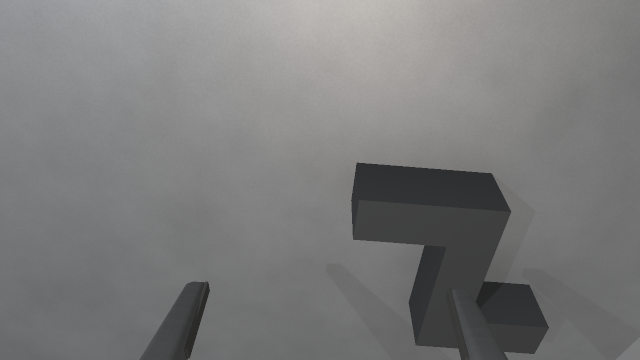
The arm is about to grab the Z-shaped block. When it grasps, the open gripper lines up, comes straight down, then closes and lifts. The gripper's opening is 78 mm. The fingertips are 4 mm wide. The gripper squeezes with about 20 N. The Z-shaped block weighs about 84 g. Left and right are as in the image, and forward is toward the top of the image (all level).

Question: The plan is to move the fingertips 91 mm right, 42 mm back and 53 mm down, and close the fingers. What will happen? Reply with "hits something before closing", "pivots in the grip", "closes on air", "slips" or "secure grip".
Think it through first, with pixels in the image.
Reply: Open fingertips: (438, 267) and (605, 271)
Their height above the table: 13 mm
Way in: a finger hits the Z-shaped block at (442, 292).
Answer: hits something before closing

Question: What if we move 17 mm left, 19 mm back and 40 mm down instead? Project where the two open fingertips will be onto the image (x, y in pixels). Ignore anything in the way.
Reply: (197, 244) and (380, 249)

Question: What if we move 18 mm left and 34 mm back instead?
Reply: (173, 347) and (382, 353)

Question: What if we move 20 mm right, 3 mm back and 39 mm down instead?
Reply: (280, 219) and (475, 223)
